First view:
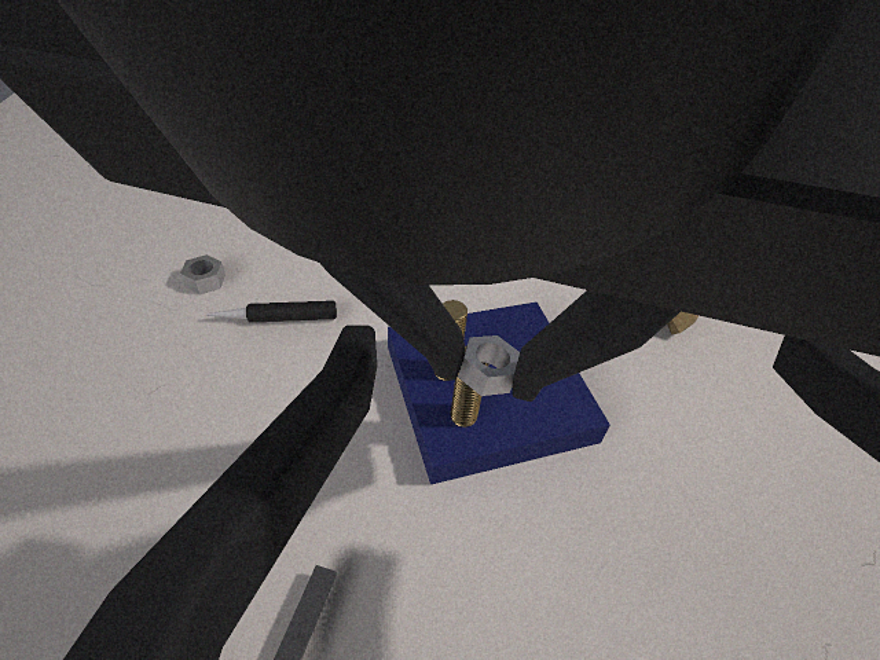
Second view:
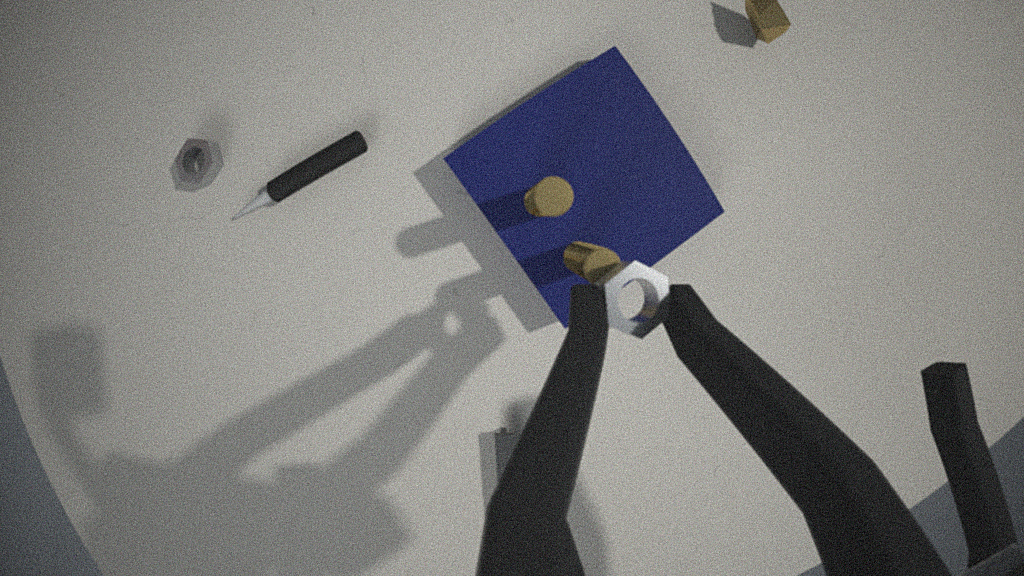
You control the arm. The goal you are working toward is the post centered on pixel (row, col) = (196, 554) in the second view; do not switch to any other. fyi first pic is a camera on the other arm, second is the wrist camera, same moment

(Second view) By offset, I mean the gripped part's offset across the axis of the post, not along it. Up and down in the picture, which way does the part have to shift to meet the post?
Up
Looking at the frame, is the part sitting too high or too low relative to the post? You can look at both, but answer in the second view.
Too low
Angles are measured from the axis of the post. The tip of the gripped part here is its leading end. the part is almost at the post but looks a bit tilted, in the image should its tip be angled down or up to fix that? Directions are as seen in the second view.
its tip should be angled up.
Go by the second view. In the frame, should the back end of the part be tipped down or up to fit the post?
down
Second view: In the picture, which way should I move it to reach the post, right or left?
left
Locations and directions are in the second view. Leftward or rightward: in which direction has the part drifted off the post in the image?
Rightward
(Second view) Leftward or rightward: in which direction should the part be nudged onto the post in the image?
Leftward
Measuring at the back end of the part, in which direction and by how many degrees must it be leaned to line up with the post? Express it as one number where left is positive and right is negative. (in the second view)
+6°
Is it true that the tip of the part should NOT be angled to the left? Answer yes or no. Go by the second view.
yes
